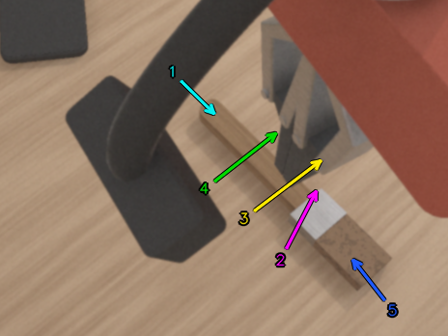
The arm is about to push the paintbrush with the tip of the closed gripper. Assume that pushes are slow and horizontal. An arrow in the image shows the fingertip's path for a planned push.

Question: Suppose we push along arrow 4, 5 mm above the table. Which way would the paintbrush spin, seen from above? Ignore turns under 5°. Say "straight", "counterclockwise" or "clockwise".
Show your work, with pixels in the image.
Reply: The push goes from [215, 180] to [275, 133].
In the image, it goes mostly right.
The center of mass is at [296, 197].
The push's line passes above the center of mass.
Pushing right, above the center of mass, turns it clockwise.
Answer: clockwise
